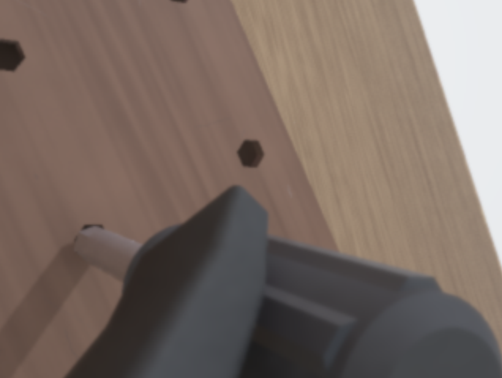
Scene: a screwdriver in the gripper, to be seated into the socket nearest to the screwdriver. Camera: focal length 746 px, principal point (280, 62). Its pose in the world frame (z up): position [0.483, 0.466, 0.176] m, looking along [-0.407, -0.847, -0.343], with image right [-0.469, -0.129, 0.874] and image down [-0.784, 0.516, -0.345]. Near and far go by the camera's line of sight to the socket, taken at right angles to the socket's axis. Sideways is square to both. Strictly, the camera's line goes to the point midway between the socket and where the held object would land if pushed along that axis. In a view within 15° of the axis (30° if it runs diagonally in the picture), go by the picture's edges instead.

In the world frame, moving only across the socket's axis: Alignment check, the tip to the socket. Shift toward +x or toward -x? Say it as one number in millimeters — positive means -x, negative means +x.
0.5
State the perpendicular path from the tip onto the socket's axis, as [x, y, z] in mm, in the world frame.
[-0.5, -0.8, 0.8]
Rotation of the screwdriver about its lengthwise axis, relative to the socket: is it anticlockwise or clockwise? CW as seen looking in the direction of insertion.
Anticlockwise
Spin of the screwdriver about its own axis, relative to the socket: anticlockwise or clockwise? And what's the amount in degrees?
21° anticlockwise
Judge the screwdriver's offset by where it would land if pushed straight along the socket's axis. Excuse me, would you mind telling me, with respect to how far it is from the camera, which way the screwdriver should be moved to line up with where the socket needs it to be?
Farther from the camera
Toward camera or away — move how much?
1.0 mm away from the camera.
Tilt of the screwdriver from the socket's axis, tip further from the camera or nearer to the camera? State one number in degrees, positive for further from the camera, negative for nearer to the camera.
-2
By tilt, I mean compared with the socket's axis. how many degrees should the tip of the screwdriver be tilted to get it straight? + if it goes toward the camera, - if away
-2°
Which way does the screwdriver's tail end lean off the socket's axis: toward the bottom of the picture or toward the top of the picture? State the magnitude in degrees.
3° down
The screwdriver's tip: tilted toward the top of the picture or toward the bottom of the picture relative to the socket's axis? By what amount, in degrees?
3° up
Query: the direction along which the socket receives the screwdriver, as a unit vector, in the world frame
[-0.23, -0.60, -0.77]
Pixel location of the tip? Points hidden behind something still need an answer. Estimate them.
(90, 243)
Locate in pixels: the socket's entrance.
(91, 240)
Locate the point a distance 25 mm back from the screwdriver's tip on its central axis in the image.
(122, 258)
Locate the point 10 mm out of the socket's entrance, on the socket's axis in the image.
(102, 243)
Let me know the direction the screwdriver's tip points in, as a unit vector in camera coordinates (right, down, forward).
[-0.50, 0.07, 0.86]
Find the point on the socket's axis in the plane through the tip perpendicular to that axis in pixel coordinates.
(94, 241)
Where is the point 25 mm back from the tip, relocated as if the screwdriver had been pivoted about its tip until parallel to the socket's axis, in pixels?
(120, 251)
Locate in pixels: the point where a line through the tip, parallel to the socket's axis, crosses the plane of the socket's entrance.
(87, 242)
